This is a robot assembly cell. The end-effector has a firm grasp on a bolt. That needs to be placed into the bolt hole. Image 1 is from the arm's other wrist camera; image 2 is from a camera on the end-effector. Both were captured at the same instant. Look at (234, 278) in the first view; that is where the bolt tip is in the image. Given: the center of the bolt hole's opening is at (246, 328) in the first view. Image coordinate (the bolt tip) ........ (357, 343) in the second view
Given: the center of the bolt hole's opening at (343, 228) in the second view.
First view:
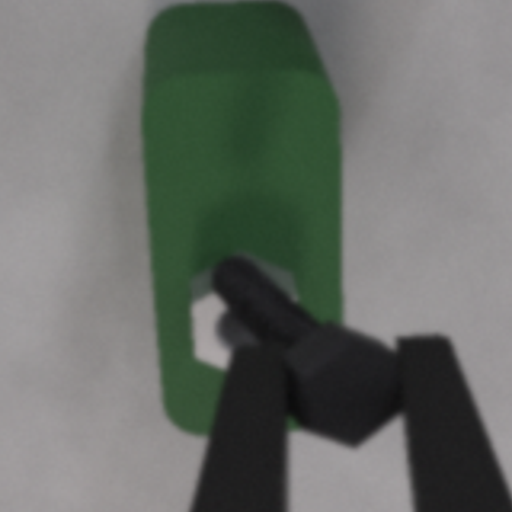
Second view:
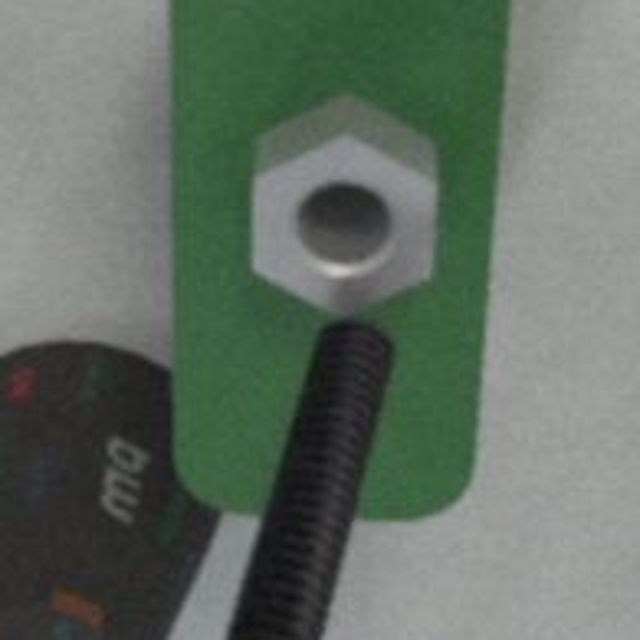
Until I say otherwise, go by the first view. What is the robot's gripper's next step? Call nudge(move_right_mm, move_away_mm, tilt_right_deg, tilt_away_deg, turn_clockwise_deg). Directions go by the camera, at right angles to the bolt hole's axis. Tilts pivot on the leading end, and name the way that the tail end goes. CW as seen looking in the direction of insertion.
nudge(0.8, 11.1, -12, 12, 0)
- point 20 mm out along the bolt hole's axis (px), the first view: (256, 394)
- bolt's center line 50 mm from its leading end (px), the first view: (333, 376)
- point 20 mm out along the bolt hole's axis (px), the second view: (341, 342)
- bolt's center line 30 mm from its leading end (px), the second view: (286, 593)
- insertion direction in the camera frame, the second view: [0.05, -0.44, 0.90]
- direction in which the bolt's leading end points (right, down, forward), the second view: [0.24, -0.61, 0.76]
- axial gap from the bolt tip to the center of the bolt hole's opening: 0.003 m
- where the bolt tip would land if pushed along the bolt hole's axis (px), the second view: (357, 327)
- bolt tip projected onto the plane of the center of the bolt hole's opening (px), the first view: (233, 270)

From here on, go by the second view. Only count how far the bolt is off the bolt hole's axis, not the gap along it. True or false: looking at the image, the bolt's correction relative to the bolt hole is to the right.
False
